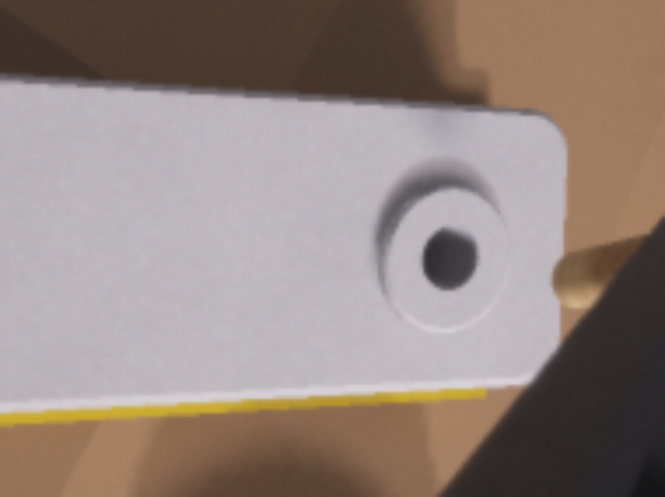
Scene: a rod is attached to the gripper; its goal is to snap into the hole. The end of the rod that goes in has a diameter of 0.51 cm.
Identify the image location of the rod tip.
[575, 279]
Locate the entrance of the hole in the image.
[450, 257]
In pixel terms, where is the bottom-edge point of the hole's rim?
[449, 290]
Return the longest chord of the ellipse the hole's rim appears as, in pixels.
66
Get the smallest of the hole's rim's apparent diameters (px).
56
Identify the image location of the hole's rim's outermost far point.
[478, 256]
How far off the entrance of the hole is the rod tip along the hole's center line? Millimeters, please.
15.5 mm
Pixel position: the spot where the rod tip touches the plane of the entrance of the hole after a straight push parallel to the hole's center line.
[508, 281]
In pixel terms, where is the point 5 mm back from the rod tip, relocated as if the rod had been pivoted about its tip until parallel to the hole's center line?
[599, 278]
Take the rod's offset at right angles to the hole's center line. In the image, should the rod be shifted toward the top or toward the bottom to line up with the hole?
Toward the top
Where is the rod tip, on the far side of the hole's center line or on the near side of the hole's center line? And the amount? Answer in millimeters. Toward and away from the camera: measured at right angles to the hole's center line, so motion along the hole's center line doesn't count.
6.7 mm to the far side
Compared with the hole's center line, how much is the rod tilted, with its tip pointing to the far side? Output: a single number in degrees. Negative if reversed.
3
